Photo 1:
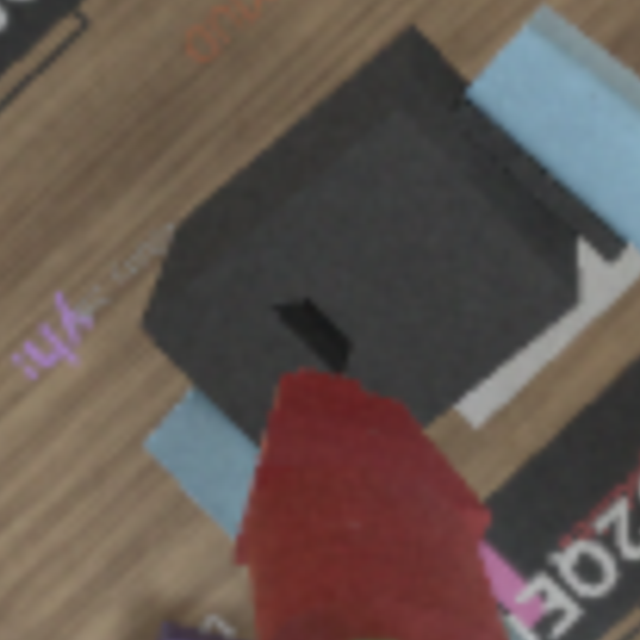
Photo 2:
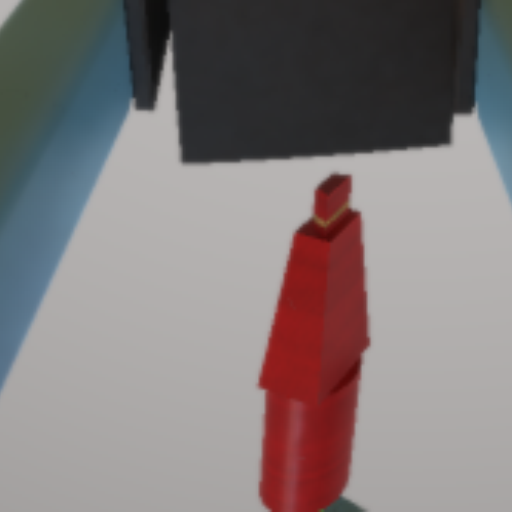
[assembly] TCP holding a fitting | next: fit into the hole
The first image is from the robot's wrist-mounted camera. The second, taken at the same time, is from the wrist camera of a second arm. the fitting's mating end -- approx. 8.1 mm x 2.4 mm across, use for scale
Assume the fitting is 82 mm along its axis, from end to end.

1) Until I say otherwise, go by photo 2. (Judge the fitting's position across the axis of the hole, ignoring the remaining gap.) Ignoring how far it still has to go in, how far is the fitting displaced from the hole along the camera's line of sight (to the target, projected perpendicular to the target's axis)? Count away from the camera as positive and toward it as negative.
-1.4 mm
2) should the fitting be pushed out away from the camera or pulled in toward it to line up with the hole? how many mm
pushed out away from the camera, 1.4 mm
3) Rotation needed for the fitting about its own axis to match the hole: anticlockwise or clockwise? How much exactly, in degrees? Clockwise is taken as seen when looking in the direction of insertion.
31° clockwise
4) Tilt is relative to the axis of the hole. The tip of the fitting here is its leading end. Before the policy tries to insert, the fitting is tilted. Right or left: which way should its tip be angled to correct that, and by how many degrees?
Left, 6 degrees
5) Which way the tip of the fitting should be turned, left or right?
It should be turned to the left.
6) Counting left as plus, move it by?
-0.9 mm
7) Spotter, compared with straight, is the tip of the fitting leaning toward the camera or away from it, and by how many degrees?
Away from the camera, 6°
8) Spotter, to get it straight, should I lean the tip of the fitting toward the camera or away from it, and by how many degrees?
Toward the camera, 6°
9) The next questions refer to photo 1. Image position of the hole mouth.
[318, 332]
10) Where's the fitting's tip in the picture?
[327, 386]
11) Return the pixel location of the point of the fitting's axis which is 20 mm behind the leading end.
[348, 480]
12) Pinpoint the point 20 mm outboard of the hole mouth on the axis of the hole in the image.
[301, 419]
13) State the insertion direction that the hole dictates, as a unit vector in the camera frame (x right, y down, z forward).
[-0.03, -0.25, 0.97]
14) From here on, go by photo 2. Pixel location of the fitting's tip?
[332, 182]
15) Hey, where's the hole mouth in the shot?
[336, 101]
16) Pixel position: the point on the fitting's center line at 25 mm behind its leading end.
[318, 334]
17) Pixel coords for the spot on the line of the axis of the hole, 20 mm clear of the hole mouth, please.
[340, 224]
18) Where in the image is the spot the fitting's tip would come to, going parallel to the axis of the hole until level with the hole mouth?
[329, 106]
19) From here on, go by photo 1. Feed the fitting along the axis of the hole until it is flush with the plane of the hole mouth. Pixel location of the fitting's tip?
[336, 335]
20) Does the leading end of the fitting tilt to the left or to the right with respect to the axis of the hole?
left
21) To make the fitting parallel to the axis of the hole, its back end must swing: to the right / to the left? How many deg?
8° left
